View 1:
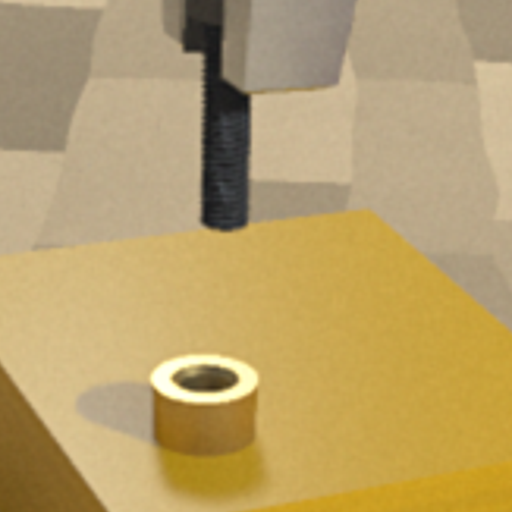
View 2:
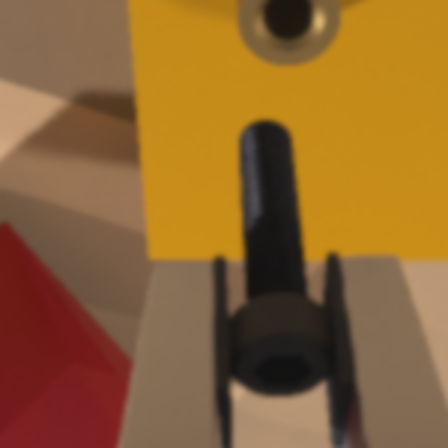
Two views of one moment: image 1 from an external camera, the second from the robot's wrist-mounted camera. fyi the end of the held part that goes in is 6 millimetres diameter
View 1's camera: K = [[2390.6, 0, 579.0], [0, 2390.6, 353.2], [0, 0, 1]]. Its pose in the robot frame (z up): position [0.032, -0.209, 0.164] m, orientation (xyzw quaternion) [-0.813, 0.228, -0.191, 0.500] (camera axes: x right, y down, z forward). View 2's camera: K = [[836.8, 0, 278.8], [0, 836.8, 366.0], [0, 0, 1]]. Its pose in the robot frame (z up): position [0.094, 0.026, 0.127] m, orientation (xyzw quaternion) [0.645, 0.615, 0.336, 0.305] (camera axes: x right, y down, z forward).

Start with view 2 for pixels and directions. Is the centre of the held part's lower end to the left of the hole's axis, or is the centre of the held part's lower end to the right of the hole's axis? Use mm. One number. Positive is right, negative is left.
-4.1

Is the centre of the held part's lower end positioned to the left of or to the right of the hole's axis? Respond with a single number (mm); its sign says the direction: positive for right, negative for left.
-4.1
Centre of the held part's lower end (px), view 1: (224, 223)
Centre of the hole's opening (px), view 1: (205, 378)
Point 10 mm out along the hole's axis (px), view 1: (206, 305)
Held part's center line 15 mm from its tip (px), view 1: (226, 103)
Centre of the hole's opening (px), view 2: (289, 20)
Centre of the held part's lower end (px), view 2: (265, 140)
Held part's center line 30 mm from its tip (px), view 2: (282, 363)
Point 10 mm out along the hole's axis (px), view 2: (295, 68)
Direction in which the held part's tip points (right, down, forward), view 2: [-0.06, -0.81, 0.59]
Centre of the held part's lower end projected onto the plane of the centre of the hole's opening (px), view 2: (256, 23)
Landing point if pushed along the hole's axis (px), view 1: (221, 391)

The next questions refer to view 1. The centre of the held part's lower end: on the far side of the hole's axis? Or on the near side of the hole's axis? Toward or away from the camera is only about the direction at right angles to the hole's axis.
Near side
